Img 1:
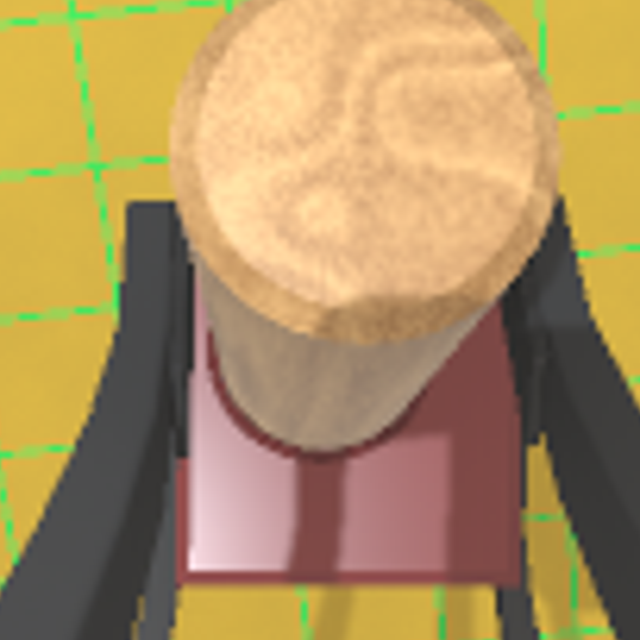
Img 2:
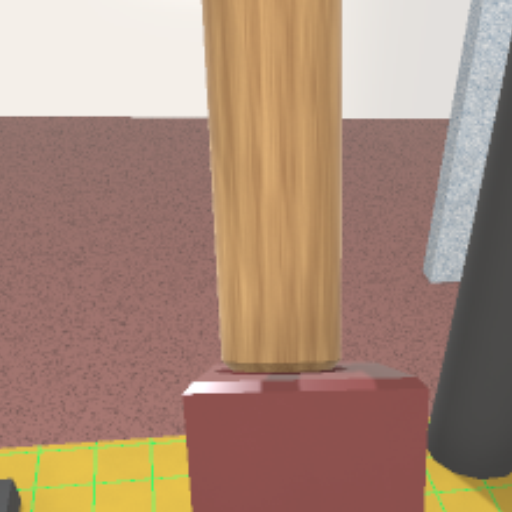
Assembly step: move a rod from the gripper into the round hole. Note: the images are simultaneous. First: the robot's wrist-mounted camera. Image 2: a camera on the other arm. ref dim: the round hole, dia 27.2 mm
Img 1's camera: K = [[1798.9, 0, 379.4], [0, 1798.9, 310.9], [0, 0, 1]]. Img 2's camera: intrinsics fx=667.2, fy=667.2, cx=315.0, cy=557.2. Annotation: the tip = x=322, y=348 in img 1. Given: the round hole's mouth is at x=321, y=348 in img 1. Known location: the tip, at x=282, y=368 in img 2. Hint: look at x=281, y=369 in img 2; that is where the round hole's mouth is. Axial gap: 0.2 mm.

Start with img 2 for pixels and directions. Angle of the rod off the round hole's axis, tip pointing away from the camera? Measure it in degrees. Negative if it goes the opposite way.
-0.1
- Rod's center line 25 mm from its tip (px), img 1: x=327, y=323
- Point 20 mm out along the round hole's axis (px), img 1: x=324, y=329
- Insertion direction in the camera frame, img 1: [-0.05, 0.14, 0.99]
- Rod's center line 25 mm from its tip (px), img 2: x=278, y=247
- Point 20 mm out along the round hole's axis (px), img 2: x=278, y=273
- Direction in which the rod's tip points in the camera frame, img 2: [0.01, 0.94, 0.33]
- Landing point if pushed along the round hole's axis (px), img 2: x=282, y=369
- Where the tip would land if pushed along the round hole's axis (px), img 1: x=322, y=348
